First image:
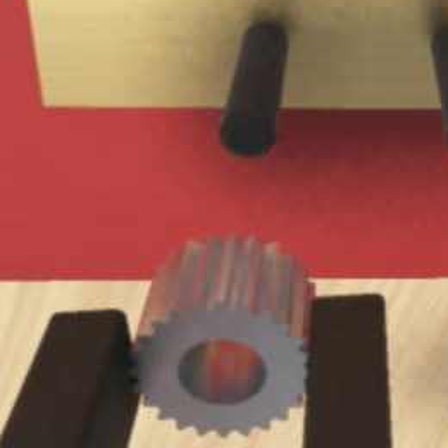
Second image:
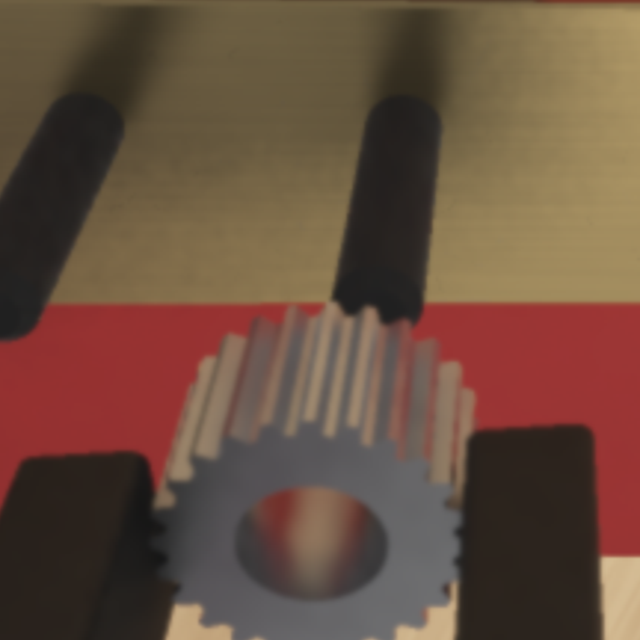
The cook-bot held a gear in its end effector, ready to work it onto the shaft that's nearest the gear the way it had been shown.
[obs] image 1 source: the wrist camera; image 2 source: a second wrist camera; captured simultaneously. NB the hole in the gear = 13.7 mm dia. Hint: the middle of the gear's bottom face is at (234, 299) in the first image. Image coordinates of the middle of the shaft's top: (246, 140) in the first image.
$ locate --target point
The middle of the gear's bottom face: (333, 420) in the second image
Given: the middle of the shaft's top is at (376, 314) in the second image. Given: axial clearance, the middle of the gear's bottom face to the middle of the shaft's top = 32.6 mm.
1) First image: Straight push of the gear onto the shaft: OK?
No. Shift the gear 0.0030 m left and 0.0115 m closer to the camera. Then slide it straight on.
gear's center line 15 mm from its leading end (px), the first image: (223, 365)
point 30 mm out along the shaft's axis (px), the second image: (349, 492)
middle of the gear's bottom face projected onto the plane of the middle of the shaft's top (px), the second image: (365, 232)
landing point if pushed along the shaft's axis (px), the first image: (253, 189)
